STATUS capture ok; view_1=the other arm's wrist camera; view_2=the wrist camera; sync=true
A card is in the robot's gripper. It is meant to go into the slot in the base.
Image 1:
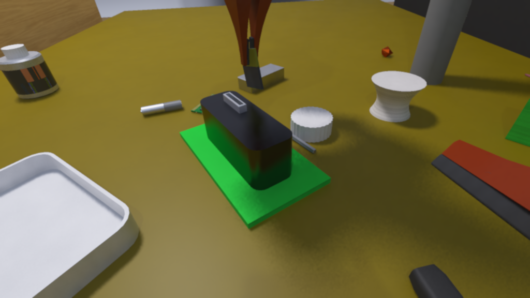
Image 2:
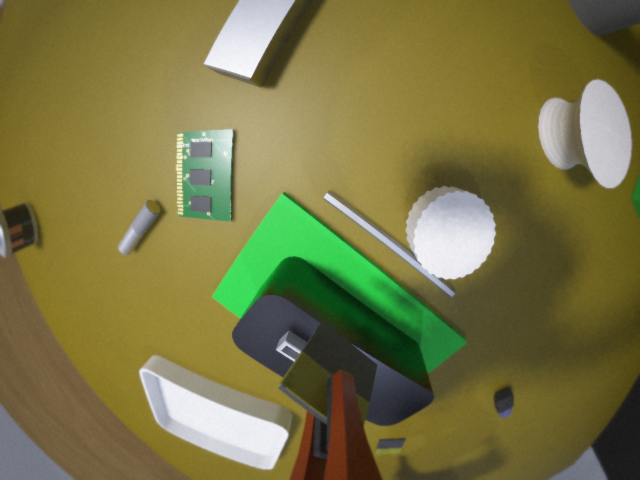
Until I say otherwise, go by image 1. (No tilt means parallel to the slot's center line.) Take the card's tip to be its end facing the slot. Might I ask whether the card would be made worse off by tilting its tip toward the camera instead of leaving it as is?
Yes
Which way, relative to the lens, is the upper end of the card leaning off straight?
Away from the lens
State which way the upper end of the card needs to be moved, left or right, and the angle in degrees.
Right, 7 degrees
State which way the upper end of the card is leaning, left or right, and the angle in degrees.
Left, 7 degrees
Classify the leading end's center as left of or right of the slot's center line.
right
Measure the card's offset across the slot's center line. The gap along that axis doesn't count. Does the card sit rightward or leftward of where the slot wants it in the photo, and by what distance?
Rightward, 18.5 mm
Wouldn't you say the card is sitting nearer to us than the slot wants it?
No
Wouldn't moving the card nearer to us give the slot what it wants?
Yes
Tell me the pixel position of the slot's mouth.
(234, 98)
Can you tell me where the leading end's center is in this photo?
(255, 87)
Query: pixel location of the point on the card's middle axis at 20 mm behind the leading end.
(250, 63)
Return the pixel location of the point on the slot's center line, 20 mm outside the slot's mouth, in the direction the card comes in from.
(231, 75)
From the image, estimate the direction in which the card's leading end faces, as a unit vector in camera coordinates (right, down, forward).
[0.19, 0.87, 0.45]
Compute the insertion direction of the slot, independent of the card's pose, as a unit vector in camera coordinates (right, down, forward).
[0.04, 0.79, 0.61]
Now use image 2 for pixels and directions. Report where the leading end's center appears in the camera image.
(349, 344)
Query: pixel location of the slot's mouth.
(311, 365)
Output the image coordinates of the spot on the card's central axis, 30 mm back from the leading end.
(321, 410)
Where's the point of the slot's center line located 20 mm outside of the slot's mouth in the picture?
(303, 407)
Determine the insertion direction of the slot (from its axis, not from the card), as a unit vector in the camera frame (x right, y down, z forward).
[0.11, -0.31, 0.94]
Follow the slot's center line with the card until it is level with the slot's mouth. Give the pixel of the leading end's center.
(349, 336)
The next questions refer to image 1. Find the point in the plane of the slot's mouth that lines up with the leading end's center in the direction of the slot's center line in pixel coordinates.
(255, 92)
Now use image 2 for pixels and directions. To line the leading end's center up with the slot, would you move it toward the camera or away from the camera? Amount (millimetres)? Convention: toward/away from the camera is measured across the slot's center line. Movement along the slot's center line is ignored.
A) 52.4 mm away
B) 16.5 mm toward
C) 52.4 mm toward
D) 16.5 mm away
D
